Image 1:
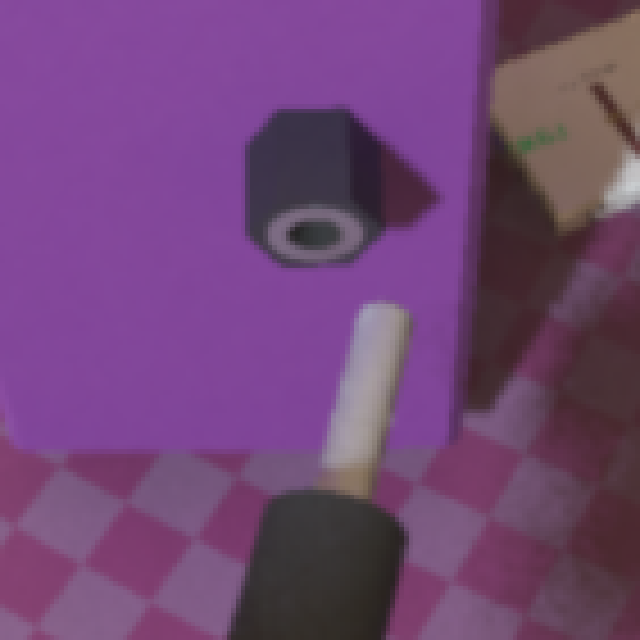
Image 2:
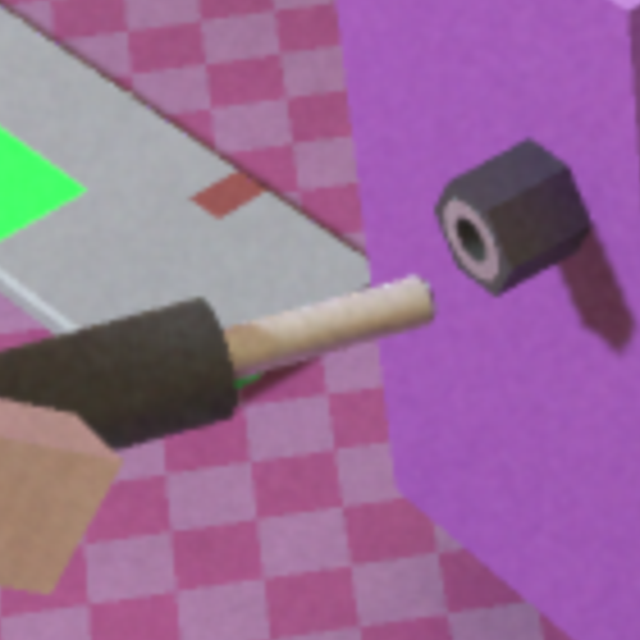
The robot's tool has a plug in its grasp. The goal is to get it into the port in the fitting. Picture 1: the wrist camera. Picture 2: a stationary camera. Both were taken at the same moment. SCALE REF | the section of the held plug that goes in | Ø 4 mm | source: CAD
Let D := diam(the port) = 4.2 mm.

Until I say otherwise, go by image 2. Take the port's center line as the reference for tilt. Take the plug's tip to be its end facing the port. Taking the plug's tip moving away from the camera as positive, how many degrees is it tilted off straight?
-6°
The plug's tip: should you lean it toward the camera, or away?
away
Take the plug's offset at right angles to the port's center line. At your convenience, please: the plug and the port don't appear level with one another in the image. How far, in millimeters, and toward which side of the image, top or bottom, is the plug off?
Toward the bottom, 2.5 mm
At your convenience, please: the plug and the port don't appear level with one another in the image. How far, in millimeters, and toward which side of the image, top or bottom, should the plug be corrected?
Toward the top, 2.5 mm
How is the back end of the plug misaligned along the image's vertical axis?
Tilted up
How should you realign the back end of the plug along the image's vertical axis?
Tilt it down
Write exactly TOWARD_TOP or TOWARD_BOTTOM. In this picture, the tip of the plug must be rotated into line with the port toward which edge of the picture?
TOWARD_TOP
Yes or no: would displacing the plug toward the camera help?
No
